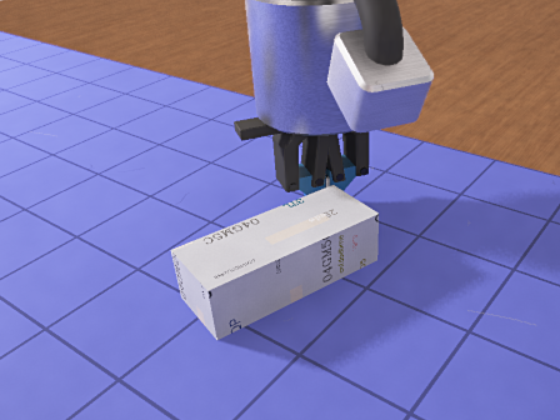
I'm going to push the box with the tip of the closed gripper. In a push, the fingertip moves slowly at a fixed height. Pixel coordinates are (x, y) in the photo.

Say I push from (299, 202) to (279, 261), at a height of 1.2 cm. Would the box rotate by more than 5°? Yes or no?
Yes
